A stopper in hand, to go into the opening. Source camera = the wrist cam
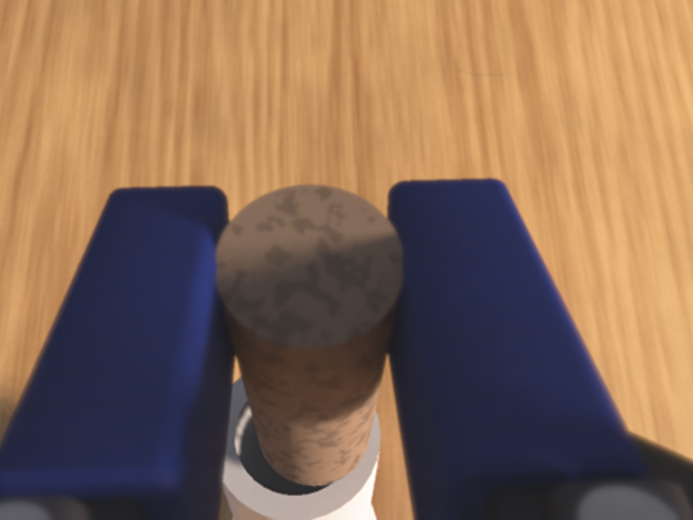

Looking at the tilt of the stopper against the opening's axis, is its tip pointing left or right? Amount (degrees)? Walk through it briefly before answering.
Tip at (313, 428)
30 mm back along its center line: (310, 307)
If it were straight, that would be at (310, 305)
The difference has a component of 0.2 px left
At about 11.79 px/mm, that's 0.2 / 11.79 = 0.0 mm
Its rear end leans asin(0.0 / 30) = 0° that way
Answer: 0 degrees

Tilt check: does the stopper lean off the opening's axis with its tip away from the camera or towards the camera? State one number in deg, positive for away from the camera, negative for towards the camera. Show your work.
Tip at (313, 428)
30 mm back along its center line: (310, 307)
If it were straight, that would be at (310, 305)
The difference has a component of 1.6 px towards the camera
At about 10.5 px/mm, that's 1.6 / 10.5 = 0.2 mm
Its rear end leans asin(0.2 / 30) = 0° that way
Answer: 0

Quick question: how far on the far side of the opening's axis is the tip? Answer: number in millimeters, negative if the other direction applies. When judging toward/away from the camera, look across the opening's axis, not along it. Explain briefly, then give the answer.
Tip at (313, 428), opening at (295, 433)
Gap along the axis ≈ 1.6 mm
Pushed straight in, it lands at (313, 433)
Its miss has a component of 1.2 px towards the camera
Scale that way ≈ 8.37 px/mm
Offset = 1.2 / 8.37 = 0.1 mm
Answer: -0.1

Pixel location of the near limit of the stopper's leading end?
(317, 485)

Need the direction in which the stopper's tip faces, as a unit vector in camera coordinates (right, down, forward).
[0.01, 0.56, 0.83]

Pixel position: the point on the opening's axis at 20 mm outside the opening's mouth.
(290, 362)

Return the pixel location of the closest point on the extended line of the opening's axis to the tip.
(295, 428)

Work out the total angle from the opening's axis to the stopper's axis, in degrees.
0 degrees
